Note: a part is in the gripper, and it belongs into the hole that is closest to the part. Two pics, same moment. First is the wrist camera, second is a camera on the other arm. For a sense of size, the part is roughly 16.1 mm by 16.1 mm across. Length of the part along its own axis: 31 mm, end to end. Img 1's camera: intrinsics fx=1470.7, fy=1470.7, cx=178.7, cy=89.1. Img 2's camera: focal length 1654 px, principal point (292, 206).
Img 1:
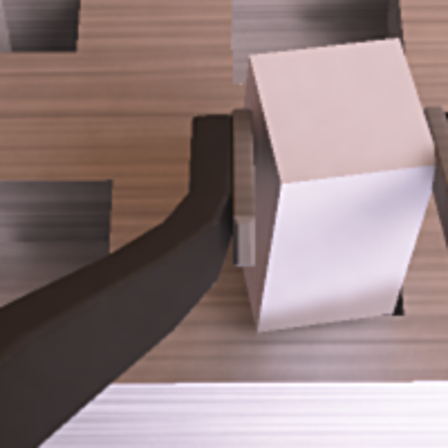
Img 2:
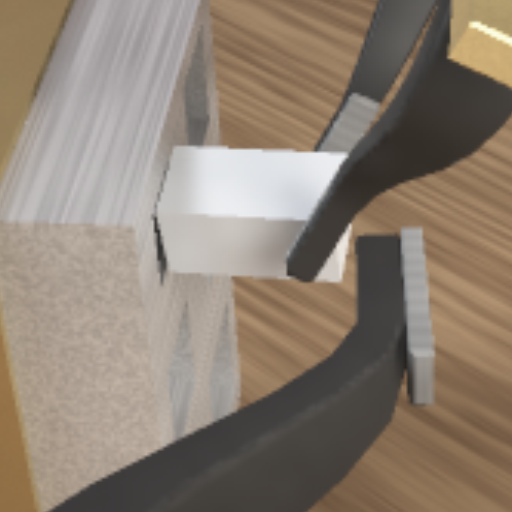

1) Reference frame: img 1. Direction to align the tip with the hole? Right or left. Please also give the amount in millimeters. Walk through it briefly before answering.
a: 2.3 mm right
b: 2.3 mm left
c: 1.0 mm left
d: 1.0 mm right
Tip at (309, 262), hole at (330, 256)
Gap along the axis ≈ 1.0 mm
Pushed straight in, it lands at (309, 267)
Its miss has a component of 19.7 px left
Scale that way ≈ 8.42 px/mm
Offset = 19.7 / 8.42 = 2.3 mm
=> a

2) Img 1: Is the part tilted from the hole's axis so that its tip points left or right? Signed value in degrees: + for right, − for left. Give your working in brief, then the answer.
Tip at (309, 262)
30 mm back along its center line: (340, 116)
If it were straight, that would be at (319, 109)
The difference has a component of 22.0 px right
At about 9.82 px/mm, that's 22.0 / 9.82 = 2.2 mm
Its tail end leans asin(2.2 / 30) = 4° that way, so its tip points left
=> -4

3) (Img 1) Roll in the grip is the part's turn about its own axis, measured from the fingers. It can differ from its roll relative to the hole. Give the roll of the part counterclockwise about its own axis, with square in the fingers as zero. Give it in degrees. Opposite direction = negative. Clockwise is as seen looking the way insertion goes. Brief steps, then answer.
Across its tip, its midline runs from (243, 271) to (375, 254)
Square in the fingers, that would run from (242, 261) to (377, 264)
So it's rolled about 10° counterclockwise
=> +10

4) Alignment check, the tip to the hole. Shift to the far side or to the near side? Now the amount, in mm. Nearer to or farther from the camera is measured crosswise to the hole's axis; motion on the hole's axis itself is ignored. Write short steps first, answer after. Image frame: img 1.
Img 1: tip at (309, 262), hole at (330, 256)
Img 2: tip at (172, 208), hole at (164, 224)
Let g be the gap along the axis, d the offset away from img 1's camera, and s the offset to the right in img 1
s ≈ -2.3 mm
In img 1 it looks -1.0 mm out along the axis: 0.53 g + 0.85 d + 0.01 s = -1.0
In img 2 it looks 1.2 mm out along the axis: 0.98 g + 0.1 d - 0.16 s = 1.2
Solving: g = 1.0 mm, d = -1.8 mm
=> 1.8 mm to the far side

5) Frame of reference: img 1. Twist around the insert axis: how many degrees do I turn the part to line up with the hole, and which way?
10°, clockwise

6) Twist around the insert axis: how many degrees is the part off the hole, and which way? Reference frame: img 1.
10°, counterclockwise

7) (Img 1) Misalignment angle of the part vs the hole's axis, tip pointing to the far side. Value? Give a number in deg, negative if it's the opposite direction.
+1

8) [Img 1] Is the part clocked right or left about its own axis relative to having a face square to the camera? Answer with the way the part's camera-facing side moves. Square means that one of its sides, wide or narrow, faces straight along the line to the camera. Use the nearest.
Right
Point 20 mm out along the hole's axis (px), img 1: (338, 159)
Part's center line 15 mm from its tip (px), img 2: (253, 213)
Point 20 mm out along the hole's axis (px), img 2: (275, 227)
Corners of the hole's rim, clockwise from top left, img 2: (168, 160), (176, 231), (161, 288), (152, 215)
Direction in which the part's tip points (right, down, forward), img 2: [-0.98, -0.05, 0.18]
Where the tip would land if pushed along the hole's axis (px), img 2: (166, 208)

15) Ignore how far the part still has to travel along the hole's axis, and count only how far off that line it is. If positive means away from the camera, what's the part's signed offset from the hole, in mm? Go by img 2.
+1.0 mm

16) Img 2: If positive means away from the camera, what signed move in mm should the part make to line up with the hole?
-1.0 mm
